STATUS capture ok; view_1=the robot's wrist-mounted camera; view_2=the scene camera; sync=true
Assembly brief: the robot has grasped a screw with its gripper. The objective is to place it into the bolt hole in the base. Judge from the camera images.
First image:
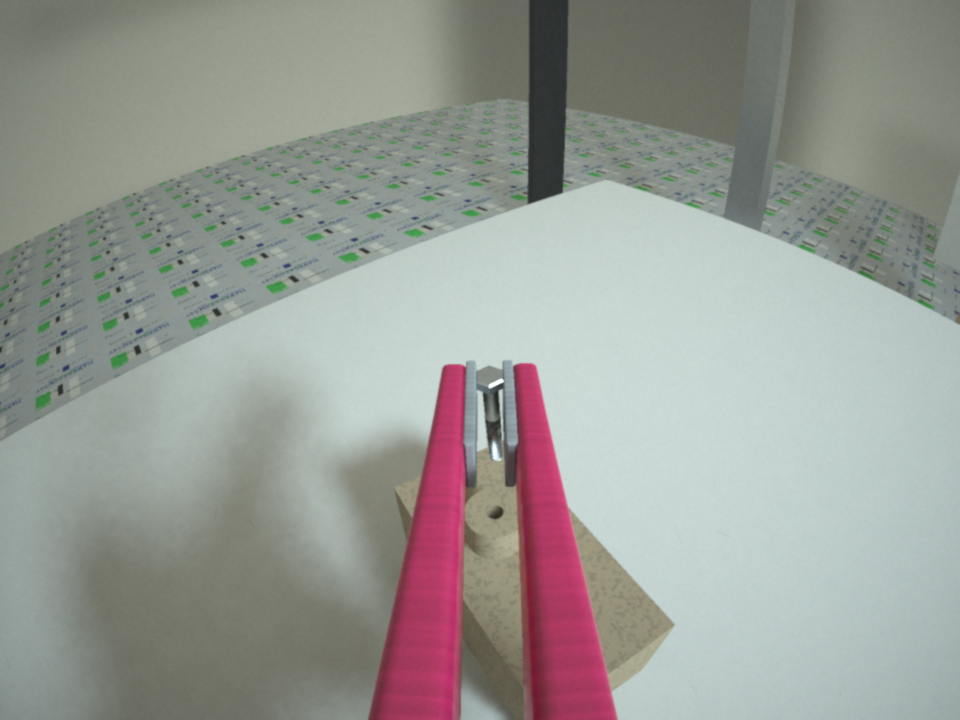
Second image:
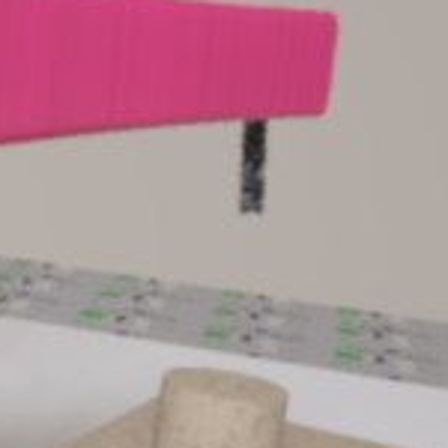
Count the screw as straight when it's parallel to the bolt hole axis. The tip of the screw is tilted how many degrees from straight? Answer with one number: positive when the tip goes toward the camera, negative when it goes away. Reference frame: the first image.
-6°
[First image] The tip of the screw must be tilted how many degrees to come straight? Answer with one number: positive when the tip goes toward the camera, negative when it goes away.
+6°
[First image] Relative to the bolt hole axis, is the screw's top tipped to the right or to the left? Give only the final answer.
left
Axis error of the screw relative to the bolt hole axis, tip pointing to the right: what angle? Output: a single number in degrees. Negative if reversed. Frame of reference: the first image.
3
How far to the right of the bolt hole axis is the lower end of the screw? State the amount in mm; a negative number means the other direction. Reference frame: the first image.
0.3
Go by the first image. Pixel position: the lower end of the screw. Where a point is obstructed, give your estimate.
[495, 455]
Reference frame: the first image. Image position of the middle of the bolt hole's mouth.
[494, 512]
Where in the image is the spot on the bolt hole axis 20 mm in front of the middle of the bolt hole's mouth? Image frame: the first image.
[494, 470]
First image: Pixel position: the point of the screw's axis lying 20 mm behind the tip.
[491, 405]
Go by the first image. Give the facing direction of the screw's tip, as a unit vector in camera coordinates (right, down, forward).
[0.07, 0.73, 0.68]
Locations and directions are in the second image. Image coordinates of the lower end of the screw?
[251, 213]
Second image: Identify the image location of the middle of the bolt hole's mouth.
[225, 383]
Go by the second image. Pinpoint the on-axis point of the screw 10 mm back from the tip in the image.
[254, 146]
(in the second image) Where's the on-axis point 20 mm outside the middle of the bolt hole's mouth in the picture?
[245, 256]
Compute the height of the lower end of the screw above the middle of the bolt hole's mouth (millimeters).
26.6
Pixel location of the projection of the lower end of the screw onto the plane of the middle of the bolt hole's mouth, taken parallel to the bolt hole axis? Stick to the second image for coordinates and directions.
[224, 384]
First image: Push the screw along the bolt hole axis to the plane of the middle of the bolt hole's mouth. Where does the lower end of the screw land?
[495, 513]
